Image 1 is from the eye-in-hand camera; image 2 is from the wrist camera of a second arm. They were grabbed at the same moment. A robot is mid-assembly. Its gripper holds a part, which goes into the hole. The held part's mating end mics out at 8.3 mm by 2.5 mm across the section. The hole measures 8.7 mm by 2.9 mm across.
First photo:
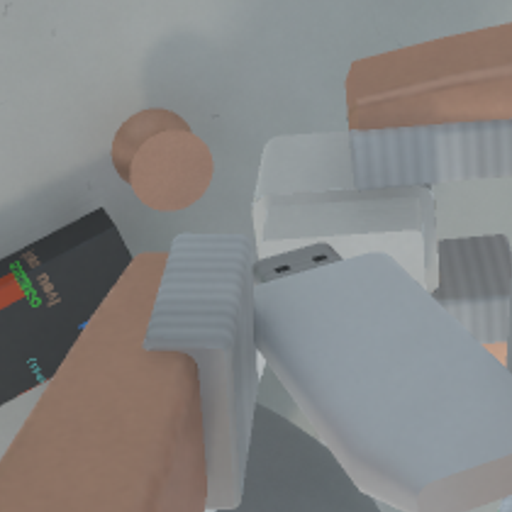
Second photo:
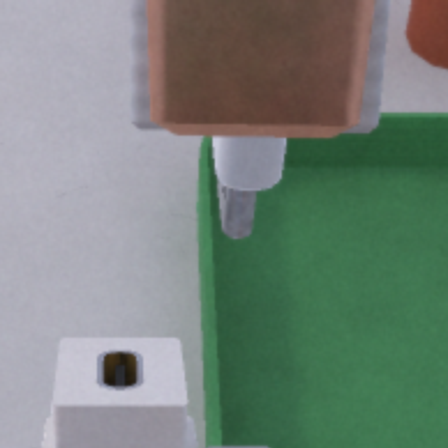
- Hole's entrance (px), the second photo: (120, 369)
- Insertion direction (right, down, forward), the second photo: [0.00, 0.88, 0.48]
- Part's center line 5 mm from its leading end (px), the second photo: (240, 159)
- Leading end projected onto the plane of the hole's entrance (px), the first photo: (298, 201)

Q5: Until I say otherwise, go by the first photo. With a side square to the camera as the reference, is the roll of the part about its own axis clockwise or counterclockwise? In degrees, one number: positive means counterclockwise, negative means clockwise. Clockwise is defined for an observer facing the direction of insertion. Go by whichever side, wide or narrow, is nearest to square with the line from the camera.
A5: -28
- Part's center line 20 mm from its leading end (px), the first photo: (373, 356)
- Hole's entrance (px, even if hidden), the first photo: (345, 282)

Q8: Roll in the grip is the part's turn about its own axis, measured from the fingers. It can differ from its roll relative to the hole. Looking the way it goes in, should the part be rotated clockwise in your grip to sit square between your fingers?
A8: Yes

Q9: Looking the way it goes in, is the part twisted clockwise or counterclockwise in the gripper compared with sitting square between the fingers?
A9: It's twisted counterclockwise in the gripper.
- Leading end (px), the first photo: (290, 261)

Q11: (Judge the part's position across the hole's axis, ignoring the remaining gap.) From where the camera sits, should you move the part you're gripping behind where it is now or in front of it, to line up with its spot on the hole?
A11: Behind

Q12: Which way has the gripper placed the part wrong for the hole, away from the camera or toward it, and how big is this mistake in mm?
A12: Toward the camera, 8.8 mm.

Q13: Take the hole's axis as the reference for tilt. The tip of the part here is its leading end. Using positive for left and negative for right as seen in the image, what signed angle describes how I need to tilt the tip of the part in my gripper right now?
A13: -23°

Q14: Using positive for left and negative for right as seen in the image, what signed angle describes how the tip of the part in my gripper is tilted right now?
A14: 23°
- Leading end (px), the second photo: (234, 209)

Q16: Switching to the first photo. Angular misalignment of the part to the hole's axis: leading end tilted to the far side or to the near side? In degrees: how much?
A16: 6° to the far side

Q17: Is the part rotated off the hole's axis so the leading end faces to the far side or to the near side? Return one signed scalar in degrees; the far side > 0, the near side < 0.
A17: 6
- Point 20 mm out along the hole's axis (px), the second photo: (120, 131)
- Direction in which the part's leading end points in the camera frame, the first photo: [-0.39, -0.43, 0.81]
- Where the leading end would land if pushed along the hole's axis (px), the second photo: (228, 354)

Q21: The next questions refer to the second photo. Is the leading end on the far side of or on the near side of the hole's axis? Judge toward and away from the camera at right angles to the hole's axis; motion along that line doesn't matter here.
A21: Far side

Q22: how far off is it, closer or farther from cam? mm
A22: farther, 4.3 mm
